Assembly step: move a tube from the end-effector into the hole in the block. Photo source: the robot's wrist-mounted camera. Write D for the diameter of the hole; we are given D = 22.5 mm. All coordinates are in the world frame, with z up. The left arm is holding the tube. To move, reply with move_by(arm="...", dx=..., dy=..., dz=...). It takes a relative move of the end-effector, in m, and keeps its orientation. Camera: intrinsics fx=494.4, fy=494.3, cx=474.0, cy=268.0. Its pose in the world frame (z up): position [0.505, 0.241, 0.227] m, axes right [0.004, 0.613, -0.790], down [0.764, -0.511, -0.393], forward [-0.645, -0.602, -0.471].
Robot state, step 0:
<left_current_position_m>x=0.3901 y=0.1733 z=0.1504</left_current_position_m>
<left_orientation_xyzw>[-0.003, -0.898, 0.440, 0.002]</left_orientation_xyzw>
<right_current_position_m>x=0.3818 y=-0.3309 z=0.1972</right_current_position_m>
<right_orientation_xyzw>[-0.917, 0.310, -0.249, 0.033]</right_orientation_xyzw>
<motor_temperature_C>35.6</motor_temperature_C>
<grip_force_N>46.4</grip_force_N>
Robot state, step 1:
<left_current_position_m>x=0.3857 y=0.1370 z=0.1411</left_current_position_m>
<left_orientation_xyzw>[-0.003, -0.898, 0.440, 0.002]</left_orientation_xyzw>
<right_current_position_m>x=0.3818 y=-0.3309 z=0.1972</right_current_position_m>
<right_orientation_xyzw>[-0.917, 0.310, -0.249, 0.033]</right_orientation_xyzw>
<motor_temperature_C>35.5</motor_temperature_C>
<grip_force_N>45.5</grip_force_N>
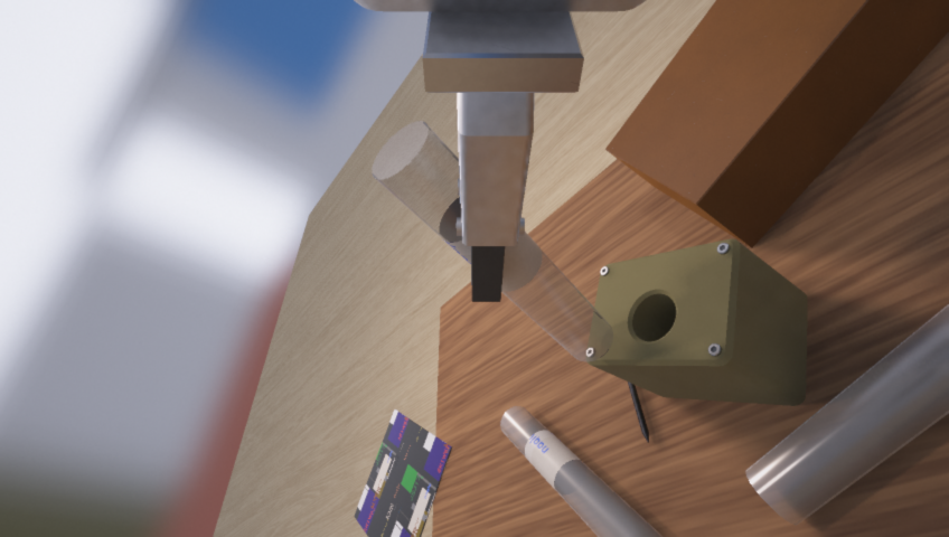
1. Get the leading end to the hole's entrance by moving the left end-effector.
move_by(arm="left", dx=-0.0044, dy=0.0252, dz=-0.0118)

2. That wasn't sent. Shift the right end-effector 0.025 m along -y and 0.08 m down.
move_by(arm="right", dx=0.0000, dy=-0.0250, dz=-0.0800)
